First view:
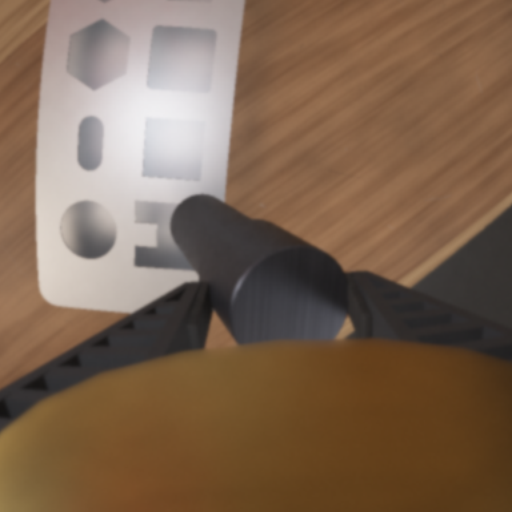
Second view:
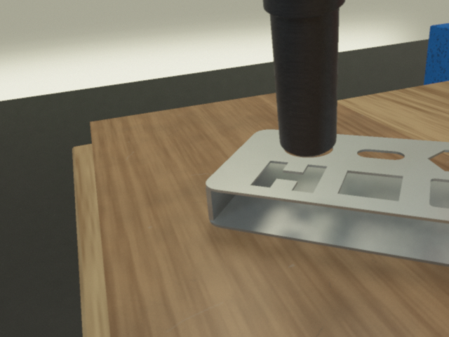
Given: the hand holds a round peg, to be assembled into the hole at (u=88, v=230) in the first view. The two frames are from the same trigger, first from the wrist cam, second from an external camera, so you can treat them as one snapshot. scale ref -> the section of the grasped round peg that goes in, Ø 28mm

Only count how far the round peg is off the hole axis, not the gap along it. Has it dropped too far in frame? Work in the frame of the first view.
No
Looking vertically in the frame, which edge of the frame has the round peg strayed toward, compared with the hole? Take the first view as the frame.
The top edge
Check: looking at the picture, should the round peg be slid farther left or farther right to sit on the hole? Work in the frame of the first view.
Farther left
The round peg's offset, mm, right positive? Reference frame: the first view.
61.1 mm
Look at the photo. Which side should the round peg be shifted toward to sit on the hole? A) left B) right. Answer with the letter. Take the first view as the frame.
A
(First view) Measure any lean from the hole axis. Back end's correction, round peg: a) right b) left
b
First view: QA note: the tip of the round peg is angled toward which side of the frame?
Left
